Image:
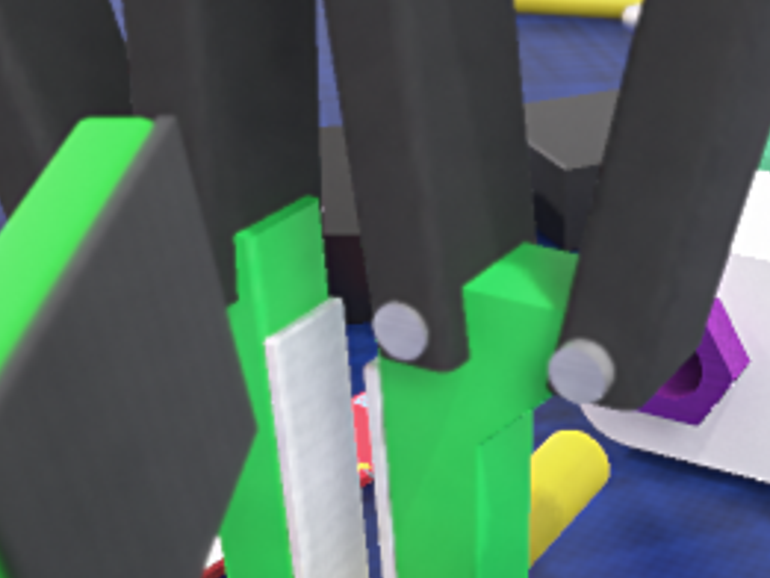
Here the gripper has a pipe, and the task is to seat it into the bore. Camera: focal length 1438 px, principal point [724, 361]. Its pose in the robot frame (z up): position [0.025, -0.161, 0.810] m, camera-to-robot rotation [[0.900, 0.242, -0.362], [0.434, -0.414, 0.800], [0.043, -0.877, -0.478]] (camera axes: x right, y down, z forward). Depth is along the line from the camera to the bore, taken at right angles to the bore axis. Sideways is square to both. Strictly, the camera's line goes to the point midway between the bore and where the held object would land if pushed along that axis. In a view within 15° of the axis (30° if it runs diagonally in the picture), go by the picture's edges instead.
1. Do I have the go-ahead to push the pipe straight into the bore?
Yes. It's lined up and straight, so push it straight in.

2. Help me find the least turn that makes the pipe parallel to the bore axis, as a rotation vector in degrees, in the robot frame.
[0, 0, 0]

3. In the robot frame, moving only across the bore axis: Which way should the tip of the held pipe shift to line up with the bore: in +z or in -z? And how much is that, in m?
-z, 0.0003 m

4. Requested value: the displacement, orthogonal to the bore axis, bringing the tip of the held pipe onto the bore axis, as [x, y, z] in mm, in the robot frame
[-0.6, 0.0, -0.3]

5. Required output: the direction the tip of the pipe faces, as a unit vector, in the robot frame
[-0.06, 1.00, 0.00]
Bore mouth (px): [666, 364]
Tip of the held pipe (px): [577, 461]
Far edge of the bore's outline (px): [645, 386]
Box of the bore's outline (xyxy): [632, 329, 702, 398]
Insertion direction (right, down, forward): [0.38, -0.43, 0.82]
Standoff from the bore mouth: 0.0274 m
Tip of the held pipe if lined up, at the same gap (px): [572, 462]
